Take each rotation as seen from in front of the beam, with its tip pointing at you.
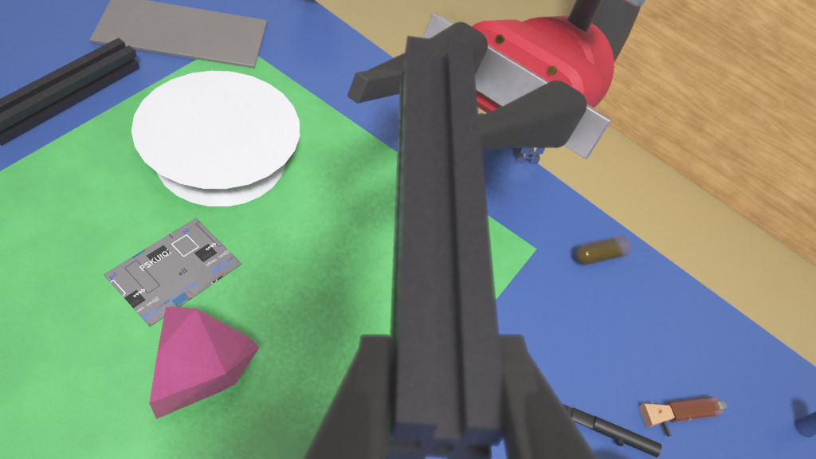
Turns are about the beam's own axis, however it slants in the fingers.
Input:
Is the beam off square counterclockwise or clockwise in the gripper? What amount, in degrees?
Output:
Counterclockwise, 8 degrees
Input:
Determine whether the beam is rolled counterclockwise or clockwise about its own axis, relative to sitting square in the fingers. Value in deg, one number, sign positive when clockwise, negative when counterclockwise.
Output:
-8
